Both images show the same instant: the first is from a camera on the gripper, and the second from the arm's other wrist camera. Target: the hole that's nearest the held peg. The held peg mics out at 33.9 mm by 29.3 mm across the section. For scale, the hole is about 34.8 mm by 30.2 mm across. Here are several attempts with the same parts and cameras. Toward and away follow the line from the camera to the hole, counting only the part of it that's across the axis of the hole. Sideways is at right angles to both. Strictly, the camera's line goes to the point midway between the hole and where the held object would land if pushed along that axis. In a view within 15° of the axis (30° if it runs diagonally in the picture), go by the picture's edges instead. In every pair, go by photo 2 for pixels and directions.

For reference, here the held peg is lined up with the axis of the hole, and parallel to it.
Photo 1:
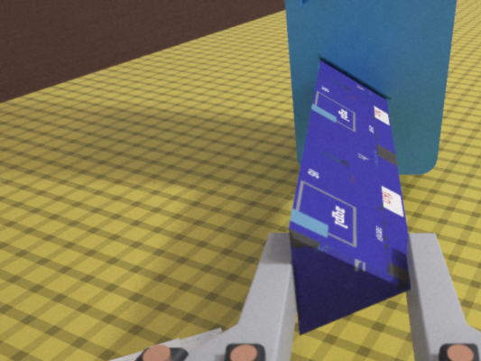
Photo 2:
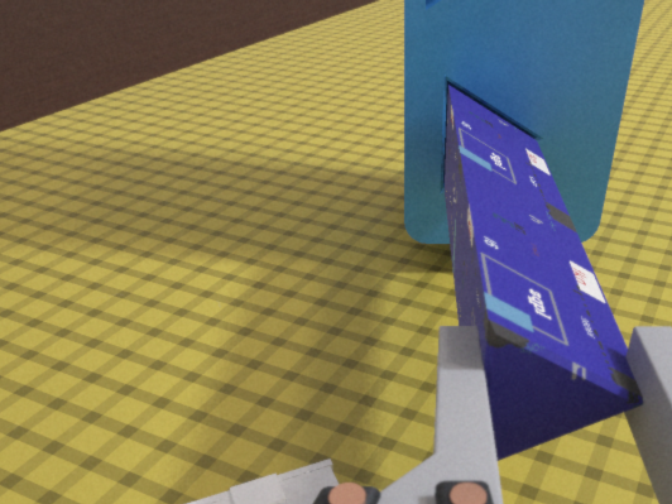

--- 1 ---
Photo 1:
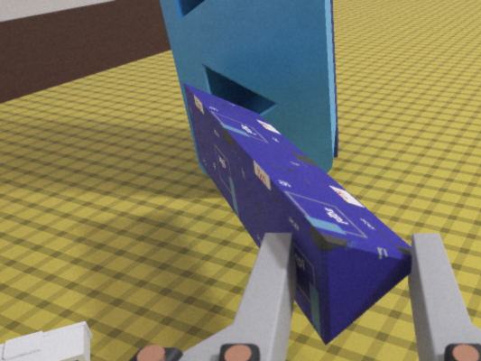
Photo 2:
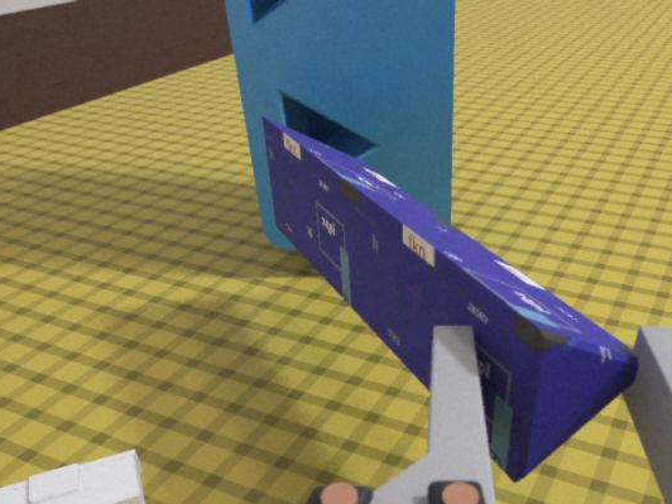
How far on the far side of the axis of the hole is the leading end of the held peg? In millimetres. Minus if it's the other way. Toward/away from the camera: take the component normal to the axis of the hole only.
-0.7
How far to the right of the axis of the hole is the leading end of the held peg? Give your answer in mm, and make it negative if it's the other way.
-3.7
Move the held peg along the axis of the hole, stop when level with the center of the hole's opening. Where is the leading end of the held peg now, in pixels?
(308, 141)
